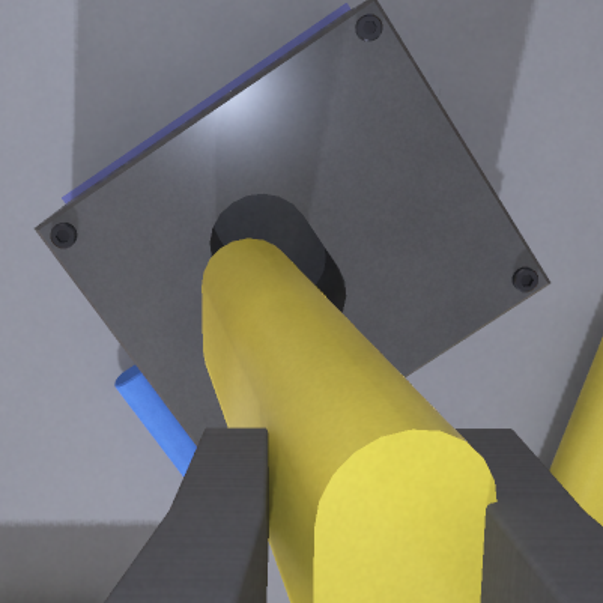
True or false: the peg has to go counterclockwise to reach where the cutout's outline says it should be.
True.
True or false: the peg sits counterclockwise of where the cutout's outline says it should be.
False.
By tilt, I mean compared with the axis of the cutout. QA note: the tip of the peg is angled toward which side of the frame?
Left
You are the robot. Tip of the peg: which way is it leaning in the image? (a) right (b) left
b
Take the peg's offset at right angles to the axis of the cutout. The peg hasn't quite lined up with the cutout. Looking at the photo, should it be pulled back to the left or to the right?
It should be pulled back to the right.
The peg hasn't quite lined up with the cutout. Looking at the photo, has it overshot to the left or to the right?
It has overshot to the left.
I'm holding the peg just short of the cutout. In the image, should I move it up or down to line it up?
up
